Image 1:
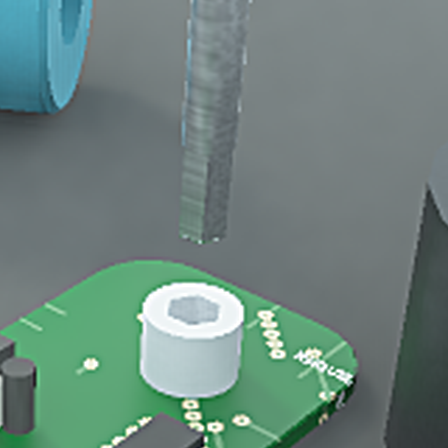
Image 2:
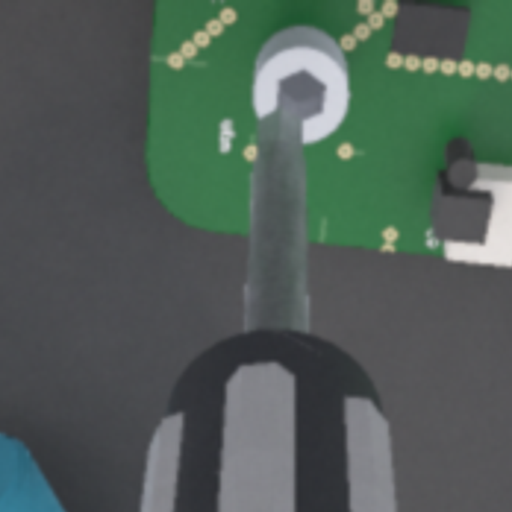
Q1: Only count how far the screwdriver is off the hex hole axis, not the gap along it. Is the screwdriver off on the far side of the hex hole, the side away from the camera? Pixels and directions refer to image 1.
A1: Yes
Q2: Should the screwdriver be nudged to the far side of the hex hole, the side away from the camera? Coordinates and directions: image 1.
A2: No
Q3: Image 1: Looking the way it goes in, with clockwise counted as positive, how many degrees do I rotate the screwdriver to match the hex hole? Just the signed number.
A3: +5.2
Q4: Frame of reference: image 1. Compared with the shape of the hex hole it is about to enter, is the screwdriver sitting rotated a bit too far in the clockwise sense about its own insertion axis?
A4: No
